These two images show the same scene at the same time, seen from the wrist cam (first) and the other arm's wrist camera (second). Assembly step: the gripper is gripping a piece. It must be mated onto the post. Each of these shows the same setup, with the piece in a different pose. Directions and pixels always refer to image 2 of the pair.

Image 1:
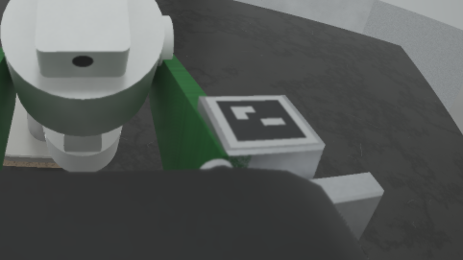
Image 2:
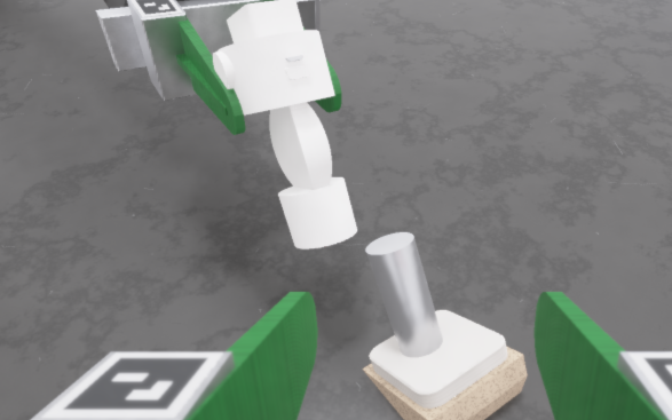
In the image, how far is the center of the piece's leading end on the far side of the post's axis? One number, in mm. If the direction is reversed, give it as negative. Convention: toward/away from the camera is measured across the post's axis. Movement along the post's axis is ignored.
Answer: 23.3
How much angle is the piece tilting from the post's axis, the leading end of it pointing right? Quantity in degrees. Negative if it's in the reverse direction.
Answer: -4
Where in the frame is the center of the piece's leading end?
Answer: (326, 237)
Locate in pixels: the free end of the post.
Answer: (389, 243)
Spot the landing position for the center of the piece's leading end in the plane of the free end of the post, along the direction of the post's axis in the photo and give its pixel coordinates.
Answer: (329, 244)
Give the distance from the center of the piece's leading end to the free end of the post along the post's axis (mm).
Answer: 3.6

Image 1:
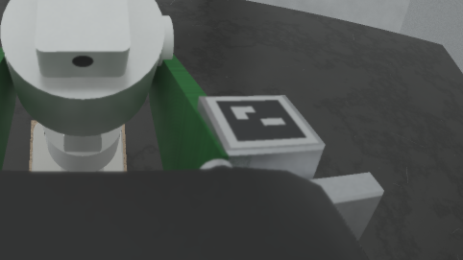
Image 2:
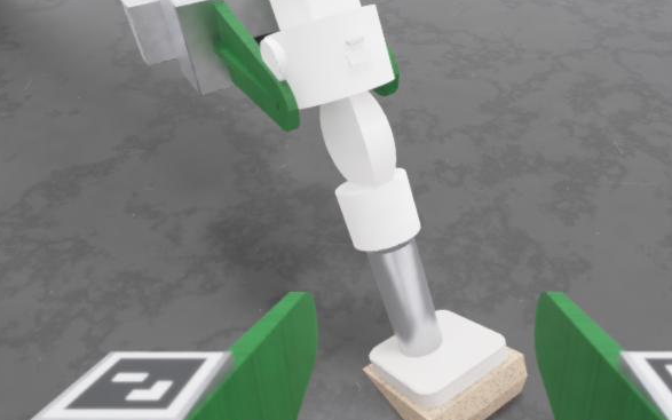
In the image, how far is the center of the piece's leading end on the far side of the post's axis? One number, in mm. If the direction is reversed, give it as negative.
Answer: 0.0
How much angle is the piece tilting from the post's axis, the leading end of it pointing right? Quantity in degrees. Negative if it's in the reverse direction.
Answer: 0
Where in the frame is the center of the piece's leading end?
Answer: (387, 235)
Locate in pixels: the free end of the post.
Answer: (389, 243)
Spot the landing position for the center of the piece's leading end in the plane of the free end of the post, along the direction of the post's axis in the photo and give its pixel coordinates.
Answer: (389, 243)
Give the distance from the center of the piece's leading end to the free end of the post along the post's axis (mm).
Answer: 3.6
